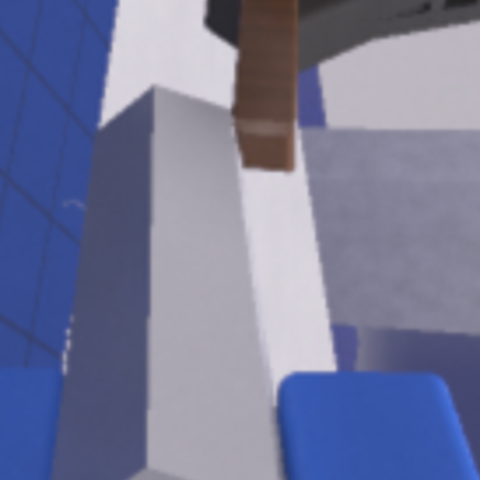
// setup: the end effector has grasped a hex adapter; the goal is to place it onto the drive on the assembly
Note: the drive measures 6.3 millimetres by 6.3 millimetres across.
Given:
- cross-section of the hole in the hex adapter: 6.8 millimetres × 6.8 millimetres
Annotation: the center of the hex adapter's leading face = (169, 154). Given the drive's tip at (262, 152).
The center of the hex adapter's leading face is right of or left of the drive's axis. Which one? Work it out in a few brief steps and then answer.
Leading end at (169, 154), drive at (262, 152)
Gap along the axis ≈ 1.9 mm
Pushed straight on, it lands at (171, 140)
Its miss has a component of 91.6 px left
Scale that way ≈ 10.34 px/mm
Offset = 91.6 / 10.34 = 8.9 mm
Final answer: Left

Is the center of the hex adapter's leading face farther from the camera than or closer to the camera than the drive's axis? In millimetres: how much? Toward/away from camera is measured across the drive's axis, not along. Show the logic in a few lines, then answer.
Leading end at (169, 154), drive at (262, 152)
Gap along the axis ≈ 1.9 mm
Pushed straight on, it lands at (171, 140)
Its miss has a component of 0.6 px closer to the camera
Scale that way ≈ 7.81 px/mm
Offset = 0.6 / 7.81 = 0.1 mm
Final answer: 0.1 mm closer

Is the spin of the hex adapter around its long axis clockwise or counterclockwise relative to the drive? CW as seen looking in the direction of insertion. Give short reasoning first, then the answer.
Across its leading end, its midline runs from (99, 131) to (239, 176)
Matched to the drive, that would run from (96, 153) to (244, 154)
So it's rolled about 19° clockwise
Final answer: Clockwise

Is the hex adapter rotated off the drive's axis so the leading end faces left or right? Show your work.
Leading end at (169, 154)
30 mm back along its center line: (172, 363)
If it were straight, that would be at (128, 437)
The difference has a component of 38.4 px right
At about 13.99 px/mm, that's 38.4 / 13.99 = 2.7 mm
Its back end leans asin(2.7 / 30) = 5° that way, so its leading end points left
Final answer: Left

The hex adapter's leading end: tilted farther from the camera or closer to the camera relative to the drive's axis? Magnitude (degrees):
14° farther

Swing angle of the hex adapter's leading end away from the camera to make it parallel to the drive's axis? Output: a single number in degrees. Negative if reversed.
-14
